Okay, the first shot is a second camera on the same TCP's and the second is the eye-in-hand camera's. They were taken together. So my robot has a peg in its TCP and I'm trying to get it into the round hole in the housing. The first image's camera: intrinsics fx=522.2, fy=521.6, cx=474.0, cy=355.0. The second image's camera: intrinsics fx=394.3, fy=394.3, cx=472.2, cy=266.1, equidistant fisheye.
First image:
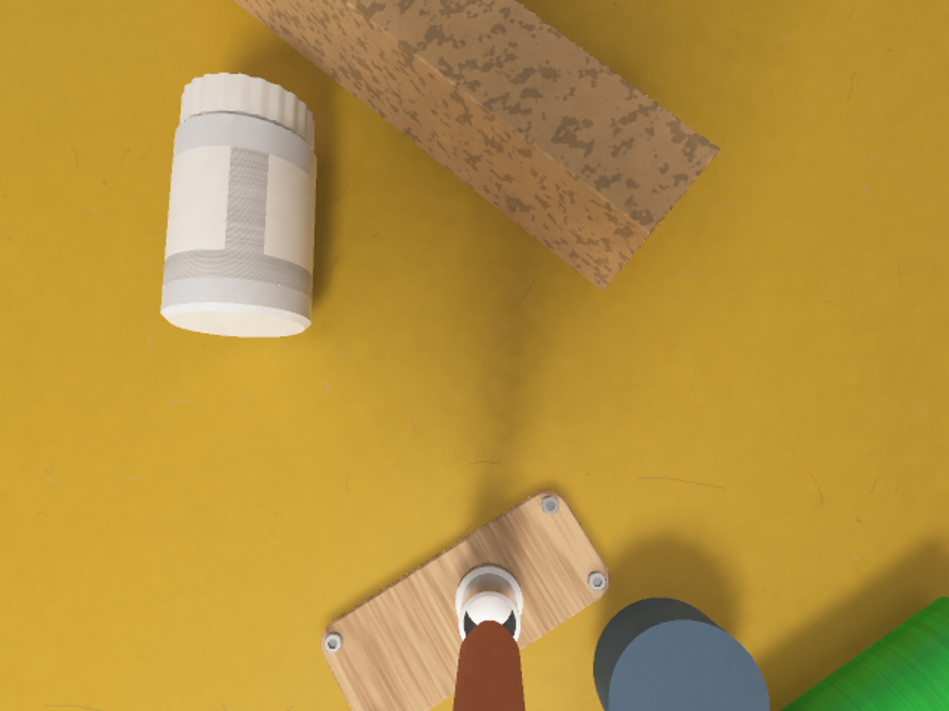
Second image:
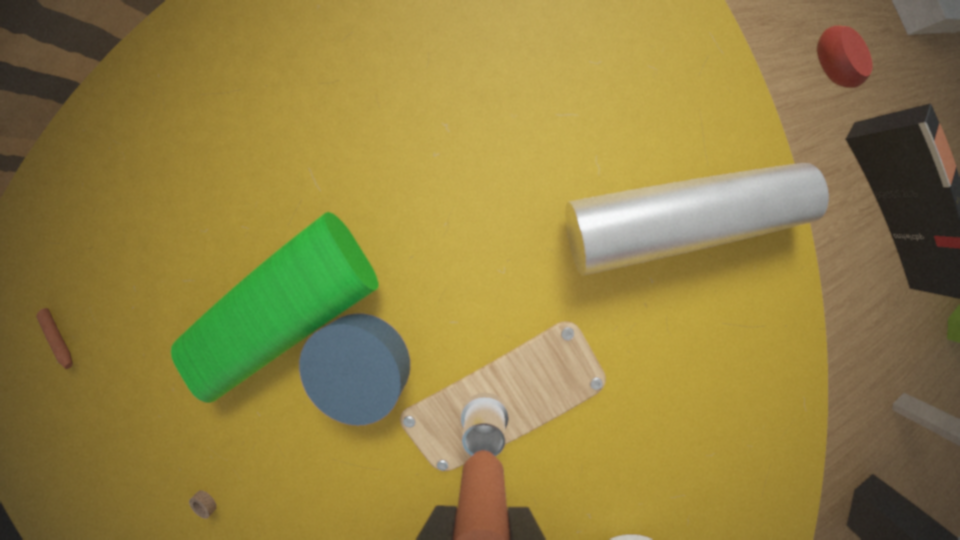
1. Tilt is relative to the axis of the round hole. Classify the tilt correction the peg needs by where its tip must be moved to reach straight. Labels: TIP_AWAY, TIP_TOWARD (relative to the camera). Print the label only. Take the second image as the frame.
TIP_TOWARD

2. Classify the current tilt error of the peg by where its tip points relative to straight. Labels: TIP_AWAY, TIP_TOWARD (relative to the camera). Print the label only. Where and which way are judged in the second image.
TIP_AWAY

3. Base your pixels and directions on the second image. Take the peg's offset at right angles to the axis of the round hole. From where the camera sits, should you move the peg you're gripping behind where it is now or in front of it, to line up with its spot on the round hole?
In front

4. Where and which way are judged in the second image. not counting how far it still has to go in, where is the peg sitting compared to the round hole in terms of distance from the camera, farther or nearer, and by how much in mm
farther, 1.1 mm
